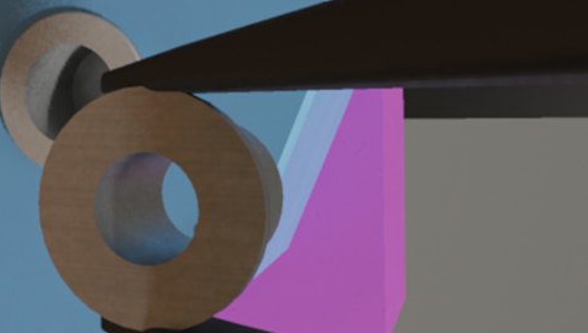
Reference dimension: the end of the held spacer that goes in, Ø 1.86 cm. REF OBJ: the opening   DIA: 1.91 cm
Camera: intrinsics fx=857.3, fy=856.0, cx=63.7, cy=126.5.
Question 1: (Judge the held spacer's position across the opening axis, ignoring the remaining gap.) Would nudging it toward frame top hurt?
No

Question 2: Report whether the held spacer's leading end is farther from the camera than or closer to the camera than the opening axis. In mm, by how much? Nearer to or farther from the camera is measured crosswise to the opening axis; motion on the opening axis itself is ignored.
37.4 mm closer

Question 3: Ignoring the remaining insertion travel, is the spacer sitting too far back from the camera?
No.

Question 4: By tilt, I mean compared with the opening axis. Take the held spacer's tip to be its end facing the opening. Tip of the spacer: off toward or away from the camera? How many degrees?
Toward, 1.9°

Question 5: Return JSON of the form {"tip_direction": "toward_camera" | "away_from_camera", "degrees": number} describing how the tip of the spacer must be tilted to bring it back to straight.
{"tip_direction": "away_from_camera", "degrees": 1.9}

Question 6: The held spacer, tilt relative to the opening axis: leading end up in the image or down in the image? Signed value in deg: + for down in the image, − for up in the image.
+3.4

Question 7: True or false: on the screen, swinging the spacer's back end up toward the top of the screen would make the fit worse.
True

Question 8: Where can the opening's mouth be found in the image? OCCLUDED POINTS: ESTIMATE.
[69, 94]

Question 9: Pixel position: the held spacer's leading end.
[206, 194]

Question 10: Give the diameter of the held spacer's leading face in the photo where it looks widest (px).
154

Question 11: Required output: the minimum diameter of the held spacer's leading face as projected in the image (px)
144

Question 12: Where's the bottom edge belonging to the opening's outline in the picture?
[78, 144]

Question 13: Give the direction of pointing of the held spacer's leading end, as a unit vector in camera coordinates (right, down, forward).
[0.49, -0.01, 0.87]

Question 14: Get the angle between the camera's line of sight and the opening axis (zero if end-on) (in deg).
26.4

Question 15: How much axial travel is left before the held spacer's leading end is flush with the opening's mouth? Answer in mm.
43.9 mm

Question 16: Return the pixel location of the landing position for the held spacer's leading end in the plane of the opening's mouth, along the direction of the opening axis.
[285, 158]

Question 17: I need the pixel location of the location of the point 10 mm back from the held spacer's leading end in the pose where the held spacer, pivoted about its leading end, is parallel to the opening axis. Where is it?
[179, 206]
